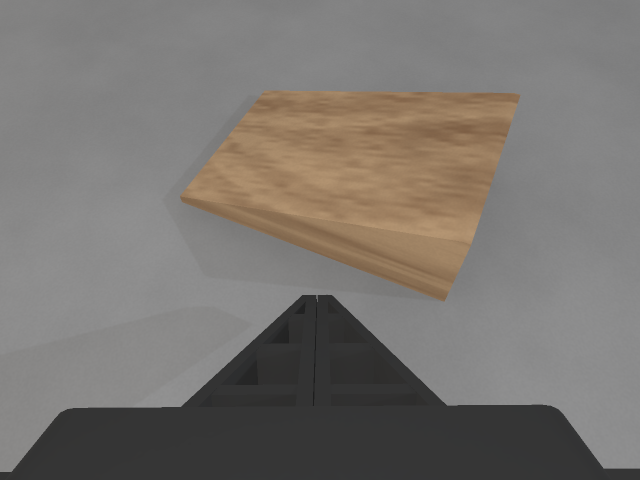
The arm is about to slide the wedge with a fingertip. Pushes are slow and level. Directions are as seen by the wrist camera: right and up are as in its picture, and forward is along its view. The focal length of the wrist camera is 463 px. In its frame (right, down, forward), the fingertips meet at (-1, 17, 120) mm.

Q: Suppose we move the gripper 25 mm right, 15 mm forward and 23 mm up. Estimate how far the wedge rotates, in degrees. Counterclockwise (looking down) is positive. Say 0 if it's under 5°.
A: 15

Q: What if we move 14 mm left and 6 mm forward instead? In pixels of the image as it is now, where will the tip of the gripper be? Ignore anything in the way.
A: (267, 303)

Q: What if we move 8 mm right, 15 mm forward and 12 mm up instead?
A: (344, 257)

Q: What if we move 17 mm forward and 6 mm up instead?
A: (317, 278)

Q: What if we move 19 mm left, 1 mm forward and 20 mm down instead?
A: (244, 384)

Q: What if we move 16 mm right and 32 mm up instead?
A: (379, 182)
